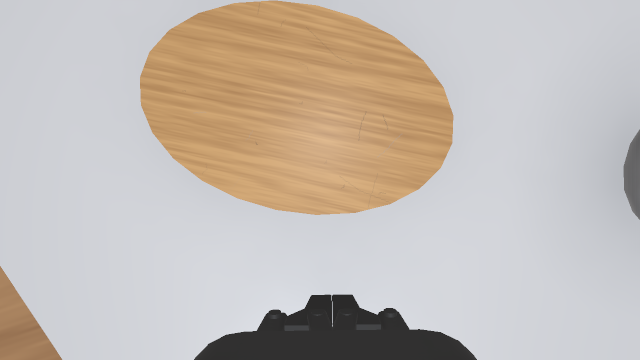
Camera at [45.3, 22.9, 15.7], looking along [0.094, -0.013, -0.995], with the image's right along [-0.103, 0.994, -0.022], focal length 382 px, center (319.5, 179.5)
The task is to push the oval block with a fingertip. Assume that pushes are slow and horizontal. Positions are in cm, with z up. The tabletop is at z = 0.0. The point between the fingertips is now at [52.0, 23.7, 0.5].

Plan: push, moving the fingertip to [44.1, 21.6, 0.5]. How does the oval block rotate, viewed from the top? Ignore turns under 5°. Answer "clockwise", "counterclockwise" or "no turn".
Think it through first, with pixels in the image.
The push goes from [332, 309] to [300, 112].
In the image, it goes mostly up.
The center of mass is at [298, 112].
The push's line passes through the center of mass.
Pushing up, through the center of mass, slides it with almost no turn.
Answer: no turn

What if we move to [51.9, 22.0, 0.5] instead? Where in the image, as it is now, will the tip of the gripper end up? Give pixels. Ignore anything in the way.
[290, 303]
